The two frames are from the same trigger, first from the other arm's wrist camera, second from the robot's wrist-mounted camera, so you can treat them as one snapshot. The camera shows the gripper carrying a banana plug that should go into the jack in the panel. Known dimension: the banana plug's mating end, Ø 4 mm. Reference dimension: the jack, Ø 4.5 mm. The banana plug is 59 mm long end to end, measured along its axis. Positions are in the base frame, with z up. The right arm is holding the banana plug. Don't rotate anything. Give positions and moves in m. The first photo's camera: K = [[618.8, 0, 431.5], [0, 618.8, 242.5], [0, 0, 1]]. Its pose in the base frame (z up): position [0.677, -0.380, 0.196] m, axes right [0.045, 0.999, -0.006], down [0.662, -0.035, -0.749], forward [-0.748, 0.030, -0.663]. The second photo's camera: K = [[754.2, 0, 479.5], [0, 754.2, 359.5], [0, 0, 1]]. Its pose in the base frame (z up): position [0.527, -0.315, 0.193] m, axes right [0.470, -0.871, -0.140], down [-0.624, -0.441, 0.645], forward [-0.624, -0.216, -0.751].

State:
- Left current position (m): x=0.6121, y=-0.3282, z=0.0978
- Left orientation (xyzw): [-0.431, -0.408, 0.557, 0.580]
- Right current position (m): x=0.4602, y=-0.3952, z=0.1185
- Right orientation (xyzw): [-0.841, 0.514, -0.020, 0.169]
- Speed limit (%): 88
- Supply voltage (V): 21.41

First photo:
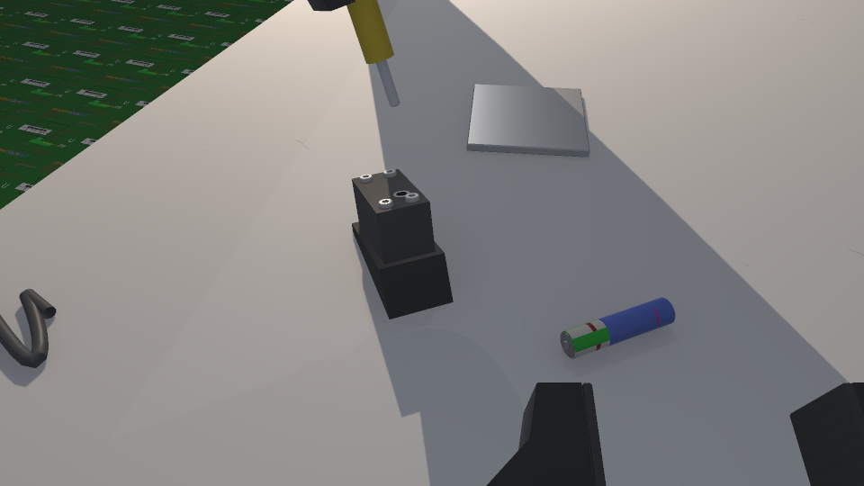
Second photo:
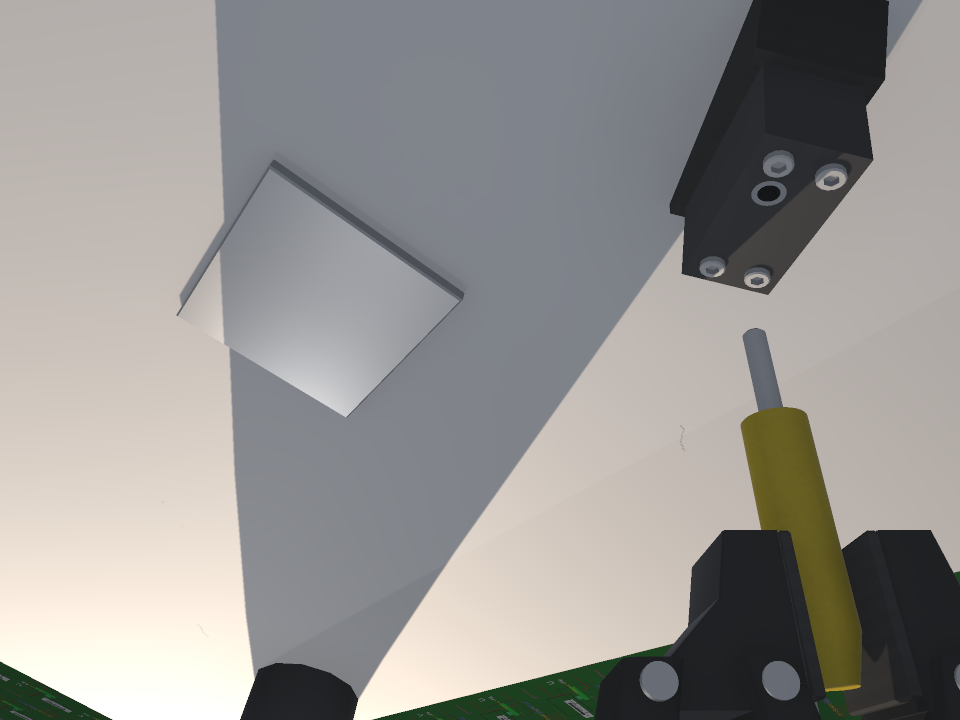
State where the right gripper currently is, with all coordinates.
x=0.4602, y=-0.3952, z=0.1185
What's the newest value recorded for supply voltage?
21.41 V
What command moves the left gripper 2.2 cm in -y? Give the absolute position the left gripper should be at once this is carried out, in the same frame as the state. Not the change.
x=0.6121, y=-0.3502, z=0.0978
